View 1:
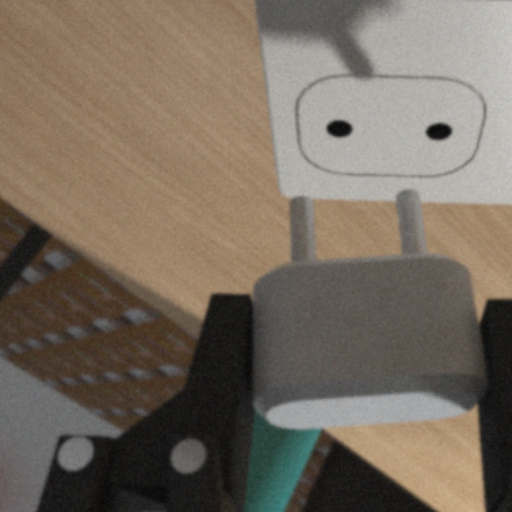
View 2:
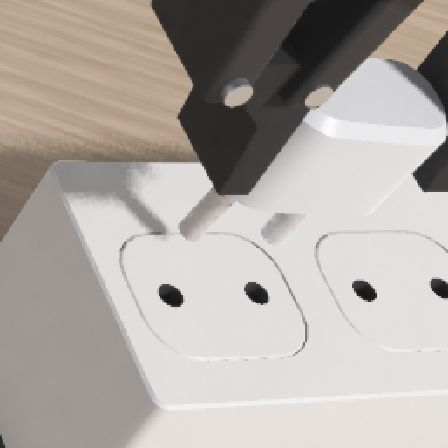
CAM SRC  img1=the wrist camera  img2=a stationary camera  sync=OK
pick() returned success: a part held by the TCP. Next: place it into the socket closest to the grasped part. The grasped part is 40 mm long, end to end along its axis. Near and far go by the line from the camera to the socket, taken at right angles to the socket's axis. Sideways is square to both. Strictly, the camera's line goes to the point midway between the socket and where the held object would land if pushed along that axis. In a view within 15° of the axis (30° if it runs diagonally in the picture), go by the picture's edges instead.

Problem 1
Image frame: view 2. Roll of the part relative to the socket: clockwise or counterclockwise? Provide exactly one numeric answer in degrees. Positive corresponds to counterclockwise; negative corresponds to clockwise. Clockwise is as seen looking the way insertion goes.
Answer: 1

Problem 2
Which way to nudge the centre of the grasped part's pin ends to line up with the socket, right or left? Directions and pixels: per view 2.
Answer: Right

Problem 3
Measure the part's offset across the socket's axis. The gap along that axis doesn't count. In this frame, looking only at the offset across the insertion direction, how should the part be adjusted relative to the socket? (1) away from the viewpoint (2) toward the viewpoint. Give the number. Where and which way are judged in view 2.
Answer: 1

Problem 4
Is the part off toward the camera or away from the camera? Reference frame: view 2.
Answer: toward the camera

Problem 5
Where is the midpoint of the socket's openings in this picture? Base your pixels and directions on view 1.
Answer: [389, 130]

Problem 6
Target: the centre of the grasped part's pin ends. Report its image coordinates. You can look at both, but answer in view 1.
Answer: [354, 197]

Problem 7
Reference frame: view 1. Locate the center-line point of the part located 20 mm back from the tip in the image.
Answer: [362, 297]

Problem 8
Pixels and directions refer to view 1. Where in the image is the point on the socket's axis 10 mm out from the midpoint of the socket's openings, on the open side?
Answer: [389, 171]

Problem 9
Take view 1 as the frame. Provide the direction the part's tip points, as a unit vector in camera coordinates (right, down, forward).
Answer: [-0.07, -0.88, 0.47]

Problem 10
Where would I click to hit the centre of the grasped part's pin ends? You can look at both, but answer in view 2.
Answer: [229, 235]

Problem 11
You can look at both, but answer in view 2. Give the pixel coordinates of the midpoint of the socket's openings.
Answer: [214, 294]

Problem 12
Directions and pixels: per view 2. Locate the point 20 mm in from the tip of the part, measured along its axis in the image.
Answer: [297, 164]

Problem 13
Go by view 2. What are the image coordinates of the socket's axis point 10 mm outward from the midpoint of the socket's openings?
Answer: [241, 259]

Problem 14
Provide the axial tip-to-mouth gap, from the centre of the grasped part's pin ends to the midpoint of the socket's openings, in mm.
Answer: 16

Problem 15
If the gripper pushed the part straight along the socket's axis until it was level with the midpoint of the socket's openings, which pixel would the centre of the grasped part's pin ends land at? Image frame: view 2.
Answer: [185, 293]

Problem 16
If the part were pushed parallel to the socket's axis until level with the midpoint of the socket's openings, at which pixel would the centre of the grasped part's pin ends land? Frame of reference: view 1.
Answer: [356, 127]

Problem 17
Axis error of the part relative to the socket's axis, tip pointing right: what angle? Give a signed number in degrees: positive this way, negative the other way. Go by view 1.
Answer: -6
